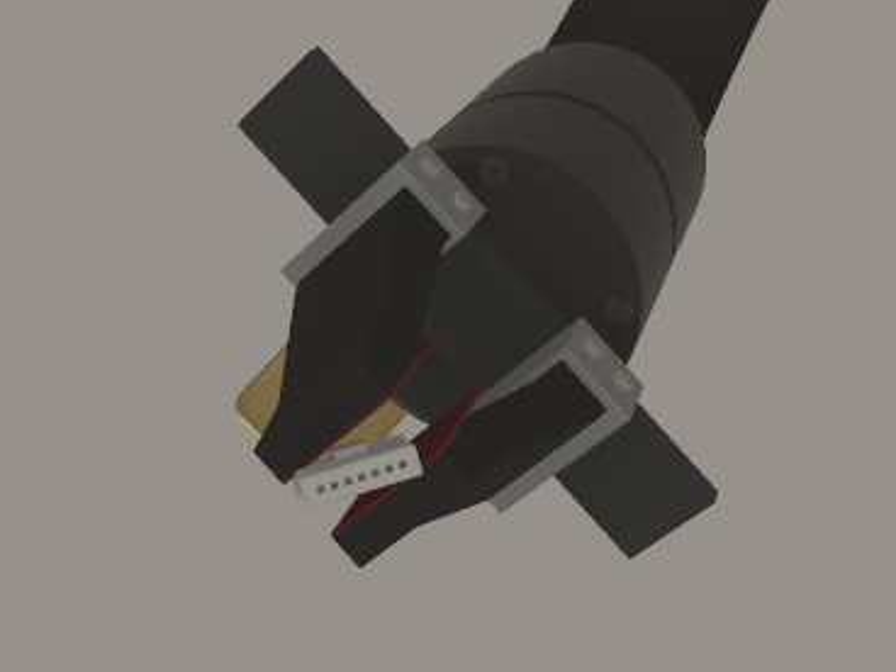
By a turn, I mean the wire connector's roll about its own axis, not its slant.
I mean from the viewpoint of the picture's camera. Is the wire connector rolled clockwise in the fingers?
yes
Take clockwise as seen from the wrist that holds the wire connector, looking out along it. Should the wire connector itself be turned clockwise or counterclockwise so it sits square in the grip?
clockwise
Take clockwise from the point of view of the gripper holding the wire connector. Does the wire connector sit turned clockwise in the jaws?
no
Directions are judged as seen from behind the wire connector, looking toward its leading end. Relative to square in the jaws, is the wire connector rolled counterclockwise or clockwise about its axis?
counterclockwise
